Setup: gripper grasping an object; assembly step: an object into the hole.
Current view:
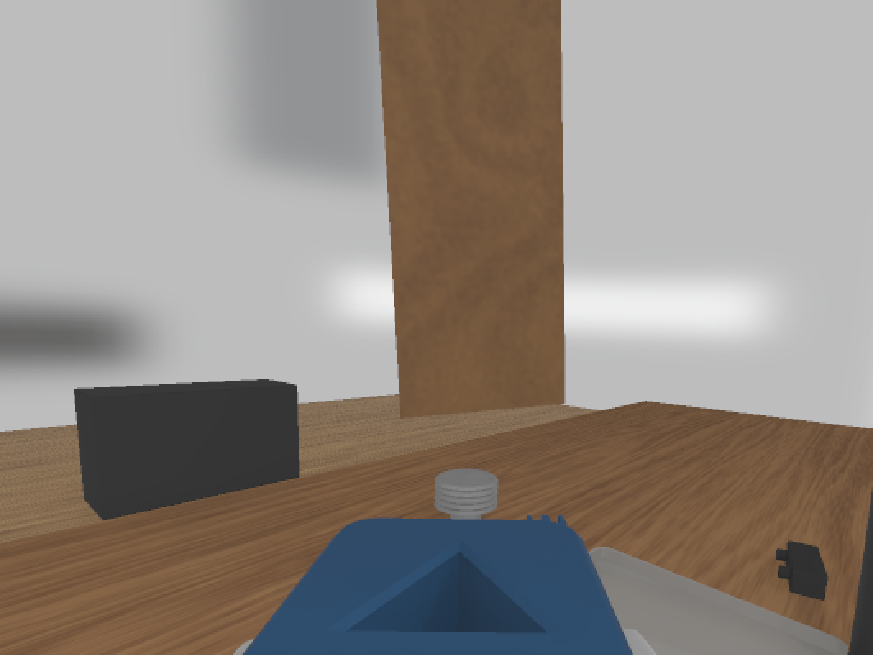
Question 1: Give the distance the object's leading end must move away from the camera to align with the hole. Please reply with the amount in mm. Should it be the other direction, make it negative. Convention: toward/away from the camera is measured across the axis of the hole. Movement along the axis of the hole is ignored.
-6.3
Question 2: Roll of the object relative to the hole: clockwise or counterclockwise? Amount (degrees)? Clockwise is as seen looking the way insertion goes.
21 degrees counterclockwise
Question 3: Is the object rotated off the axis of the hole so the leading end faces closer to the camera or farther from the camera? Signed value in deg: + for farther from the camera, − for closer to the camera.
-1
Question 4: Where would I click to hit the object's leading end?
[472, 404]
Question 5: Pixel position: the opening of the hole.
[452, 593]
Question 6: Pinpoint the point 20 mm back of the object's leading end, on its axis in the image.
[466, 231]
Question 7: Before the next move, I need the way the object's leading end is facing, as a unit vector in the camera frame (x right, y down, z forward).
[0.03, 0.99, 0.13]
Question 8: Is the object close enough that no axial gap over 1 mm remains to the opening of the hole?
No
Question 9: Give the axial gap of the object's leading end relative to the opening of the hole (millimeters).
20.5
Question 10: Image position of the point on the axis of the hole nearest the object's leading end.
[454, 413]
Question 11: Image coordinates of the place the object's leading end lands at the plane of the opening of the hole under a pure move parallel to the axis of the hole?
[469, 565]
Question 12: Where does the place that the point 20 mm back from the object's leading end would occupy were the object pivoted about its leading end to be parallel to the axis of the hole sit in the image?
[476, 231]
